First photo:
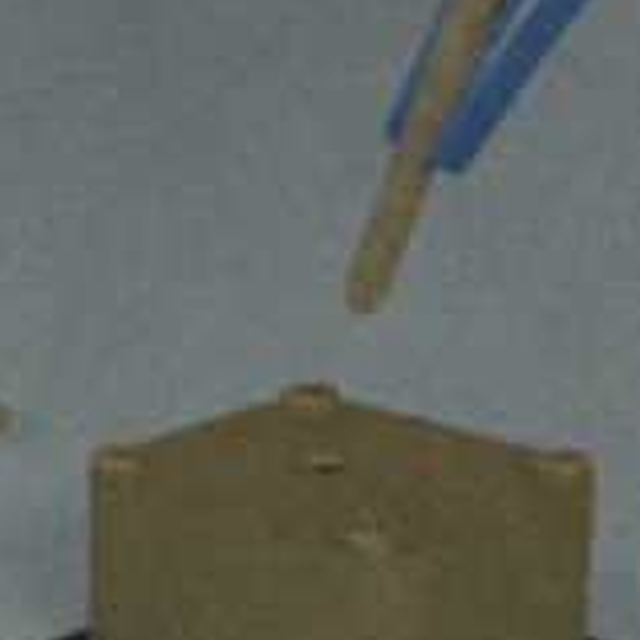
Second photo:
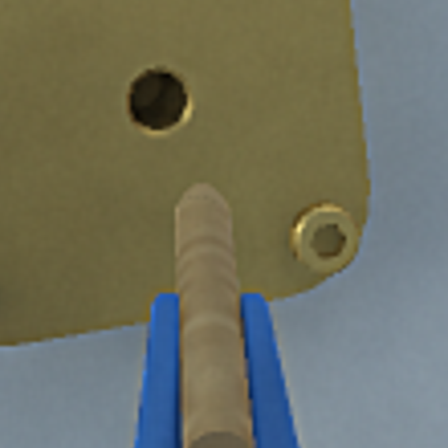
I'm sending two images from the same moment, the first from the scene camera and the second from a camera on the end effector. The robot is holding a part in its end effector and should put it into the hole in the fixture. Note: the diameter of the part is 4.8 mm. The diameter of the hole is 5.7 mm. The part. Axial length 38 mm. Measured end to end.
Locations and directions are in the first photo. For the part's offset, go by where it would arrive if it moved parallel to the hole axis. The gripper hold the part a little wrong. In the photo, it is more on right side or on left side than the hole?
Right side
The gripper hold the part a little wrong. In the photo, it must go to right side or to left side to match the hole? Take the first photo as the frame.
Left side
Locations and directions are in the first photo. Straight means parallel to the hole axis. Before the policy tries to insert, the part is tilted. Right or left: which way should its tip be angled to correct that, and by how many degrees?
Right, 18.1 degrees
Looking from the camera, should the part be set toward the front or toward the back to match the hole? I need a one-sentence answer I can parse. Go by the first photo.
It should be set toward the front.
